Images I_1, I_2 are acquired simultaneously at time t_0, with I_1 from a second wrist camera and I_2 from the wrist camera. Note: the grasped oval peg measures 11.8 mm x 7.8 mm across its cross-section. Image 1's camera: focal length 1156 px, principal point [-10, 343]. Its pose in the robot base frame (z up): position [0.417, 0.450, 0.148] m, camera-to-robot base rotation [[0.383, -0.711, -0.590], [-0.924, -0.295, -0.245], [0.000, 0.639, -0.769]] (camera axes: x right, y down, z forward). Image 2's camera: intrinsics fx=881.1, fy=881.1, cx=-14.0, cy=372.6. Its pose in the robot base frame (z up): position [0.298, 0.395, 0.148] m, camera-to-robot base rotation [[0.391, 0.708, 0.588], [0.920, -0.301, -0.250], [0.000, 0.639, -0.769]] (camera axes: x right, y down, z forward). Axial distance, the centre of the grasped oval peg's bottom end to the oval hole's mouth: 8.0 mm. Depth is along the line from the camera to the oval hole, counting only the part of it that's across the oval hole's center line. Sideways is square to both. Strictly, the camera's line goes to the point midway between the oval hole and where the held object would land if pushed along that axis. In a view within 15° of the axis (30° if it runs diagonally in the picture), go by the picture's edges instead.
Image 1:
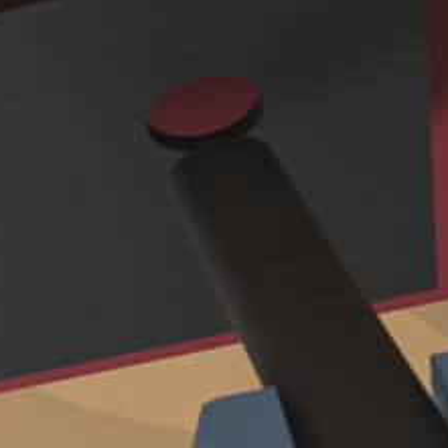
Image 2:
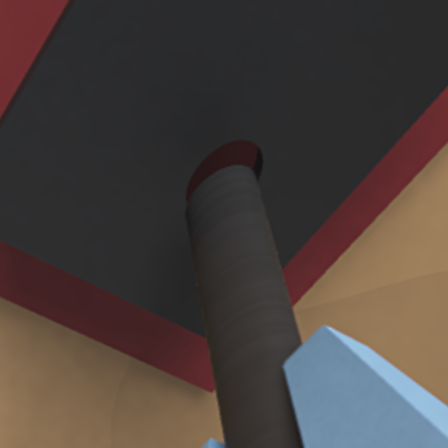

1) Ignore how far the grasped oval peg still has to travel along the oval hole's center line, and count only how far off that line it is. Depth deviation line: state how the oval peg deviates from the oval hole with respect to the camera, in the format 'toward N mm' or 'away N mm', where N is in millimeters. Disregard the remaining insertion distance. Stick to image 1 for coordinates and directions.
away 2.7 mm
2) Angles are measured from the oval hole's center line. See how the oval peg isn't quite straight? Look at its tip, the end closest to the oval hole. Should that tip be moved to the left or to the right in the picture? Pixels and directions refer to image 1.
Right
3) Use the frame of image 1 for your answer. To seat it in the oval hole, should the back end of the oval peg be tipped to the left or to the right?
left
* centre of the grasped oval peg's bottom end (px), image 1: [219, 170]
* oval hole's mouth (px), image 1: [205, 114]
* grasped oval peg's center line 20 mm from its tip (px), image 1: [276, 271]
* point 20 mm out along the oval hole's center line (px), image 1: [233, 211]
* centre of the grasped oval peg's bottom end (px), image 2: [220, 199]
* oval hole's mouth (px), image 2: [223, 180]
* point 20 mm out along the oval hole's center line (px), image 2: [255, 253]
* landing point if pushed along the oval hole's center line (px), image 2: [209, 172]
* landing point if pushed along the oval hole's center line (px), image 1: [209, 134]
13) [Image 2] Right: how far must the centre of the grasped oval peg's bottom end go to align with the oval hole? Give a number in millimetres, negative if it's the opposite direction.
+1.5
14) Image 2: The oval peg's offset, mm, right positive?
-1.5 mm
